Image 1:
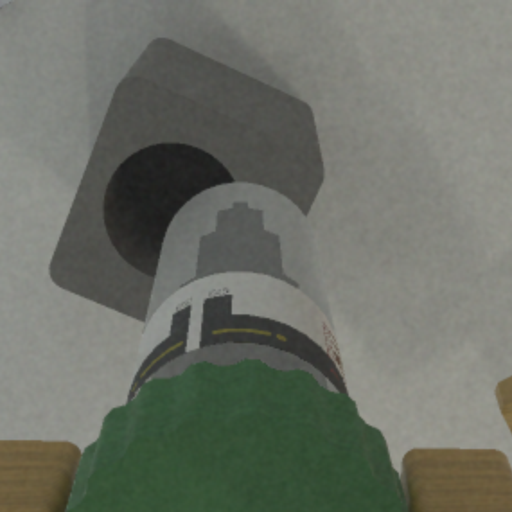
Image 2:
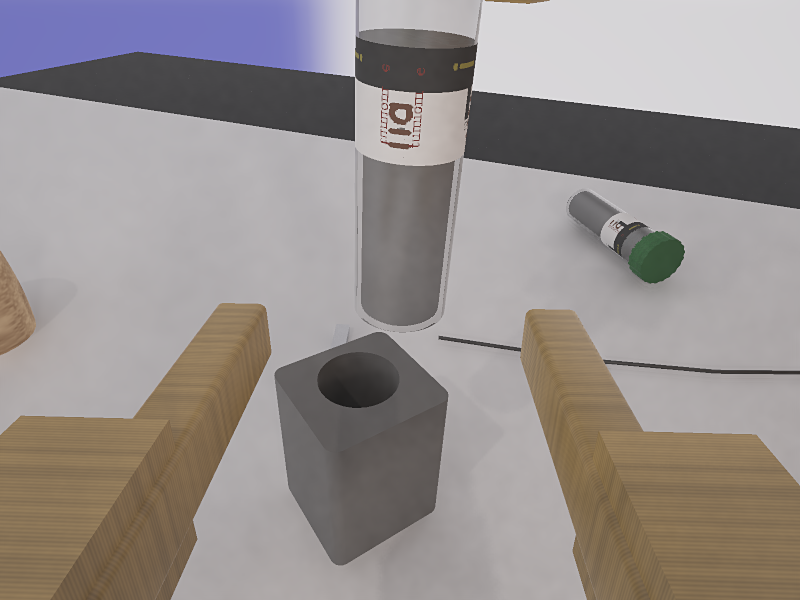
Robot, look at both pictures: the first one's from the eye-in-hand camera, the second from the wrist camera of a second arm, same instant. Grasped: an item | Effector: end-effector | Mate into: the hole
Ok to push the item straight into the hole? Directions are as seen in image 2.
No. Move the item 13.0 mm left and 6.8 mm away from the camera. Then slide it straight in.
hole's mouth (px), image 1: (173, 213)
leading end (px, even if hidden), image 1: (240, 258)
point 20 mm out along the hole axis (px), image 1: (165, 241)
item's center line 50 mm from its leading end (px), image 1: (239, 369)
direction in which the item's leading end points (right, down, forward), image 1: [-0.01, -0.44, 0.90]
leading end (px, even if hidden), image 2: (399, 307)
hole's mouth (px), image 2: (358, 378)
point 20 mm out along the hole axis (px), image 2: (358, 333)
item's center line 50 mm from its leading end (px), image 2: (409, 145)
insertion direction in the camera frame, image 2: [-0.04, 0.83, 0.55]
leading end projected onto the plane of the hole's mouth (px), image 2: (395, 392)
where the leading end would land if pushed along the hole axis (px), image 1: (244, 207)
